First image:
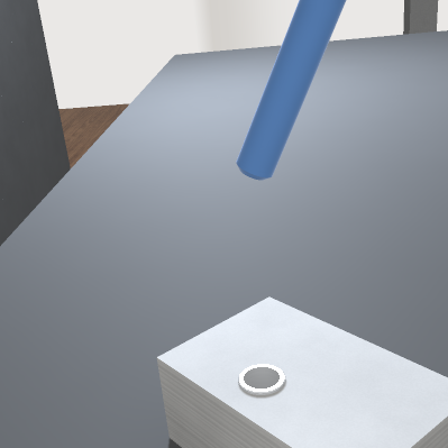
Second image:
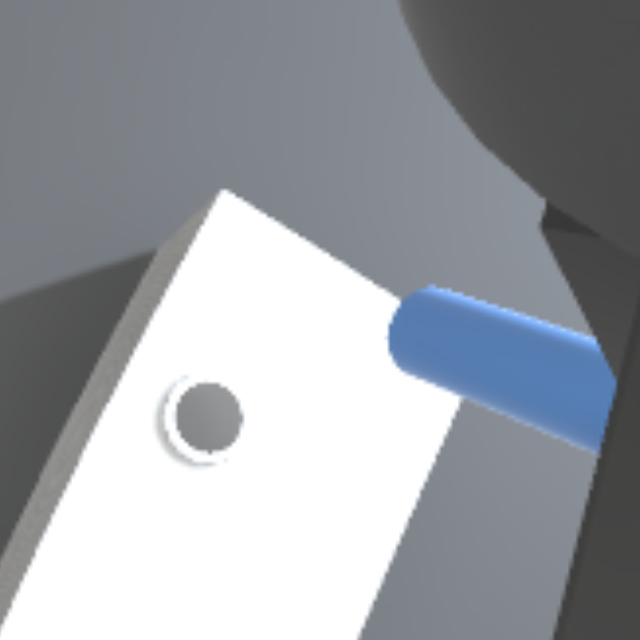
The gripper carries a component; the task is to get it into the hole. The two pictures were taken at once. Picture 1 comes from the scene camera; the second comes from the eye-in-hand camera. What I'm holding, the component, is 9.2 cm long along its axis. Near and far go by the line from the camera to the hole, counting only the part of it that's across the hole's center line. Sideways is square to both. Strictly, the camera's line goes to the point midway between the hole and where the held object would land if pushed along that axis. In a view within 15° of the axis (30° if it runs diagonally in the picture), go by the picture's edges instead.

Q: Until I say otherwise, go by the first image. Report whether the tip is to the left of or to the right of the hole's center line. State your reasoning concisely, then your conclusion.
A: Tip at [252, 173], hole at [261, 377]
Gap along the axis ≈ 86.4 mm
Pushed straight in, it lands at [266, 373]
Its miss has a component of 5.4 px to the right
Scale that way ≈ 2.45 px/mm
Offset = 5.4 / 2.45 = 2.2 mm
=> Right

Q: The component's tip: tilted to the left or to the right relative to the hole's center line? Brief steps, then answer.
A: Tip at [252, 173]
50 mm back along its center line: [308, 34]
If it were straight, that would be at [241, 26]
The difference has a component of 66.4 px to the right
At about 3.14 px/mm, that's 66.4 / 3.14 = 21.1 mm
Its tail end leans asin(21.1 / 50) = 25° that way, so its tip points to the left
=> Left

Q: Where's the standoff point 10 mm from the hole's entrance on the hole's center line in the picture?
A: [260, 357]

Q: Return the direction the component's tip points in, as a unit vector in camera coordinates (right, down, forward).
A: [-0.33, 0.84, 0.43]

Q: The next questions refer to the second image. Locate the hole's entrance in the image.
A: [209, 417]

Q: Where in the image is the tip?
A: [419, 329]

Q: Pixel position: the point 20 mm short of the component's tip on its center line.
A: [499, 359]

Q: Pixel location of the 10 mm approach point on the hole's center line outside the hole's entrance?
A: [225, 408]

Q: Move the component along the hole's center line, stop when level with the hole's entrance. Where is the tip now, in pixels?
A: [223, 423]
